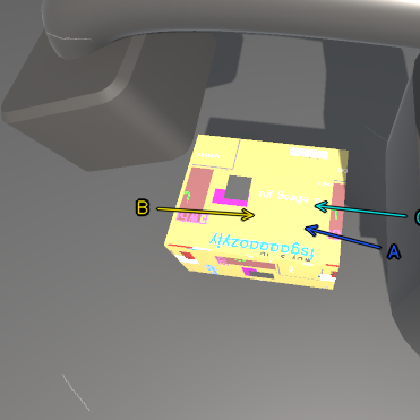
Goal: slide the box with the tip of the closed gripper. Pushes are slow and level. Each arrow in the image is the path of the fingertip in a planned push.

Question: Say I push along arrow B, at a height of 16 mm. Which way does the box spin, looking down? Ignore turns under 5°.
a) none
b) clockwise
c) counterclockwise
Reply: a
